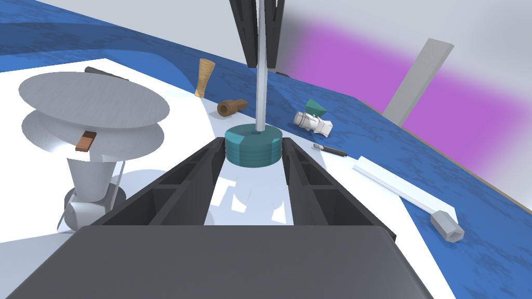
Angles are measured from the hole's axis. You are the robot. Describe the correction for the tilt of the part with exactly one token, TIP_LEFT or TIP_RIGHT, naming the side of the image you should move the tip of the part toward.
TIP_RIGHT
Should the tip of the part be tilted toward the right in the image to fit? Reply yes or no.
yes
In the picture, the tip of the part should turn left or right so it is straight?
right
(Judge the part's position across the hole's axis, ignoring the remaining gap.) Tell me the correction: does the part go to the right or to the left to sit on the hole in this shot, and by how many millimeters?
To the left, 2.9 millimeters
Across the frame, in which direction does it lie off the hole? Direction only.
right
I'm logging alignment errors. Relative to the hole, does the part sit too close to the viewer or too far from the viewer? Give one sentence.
It sits too far from the viewer.
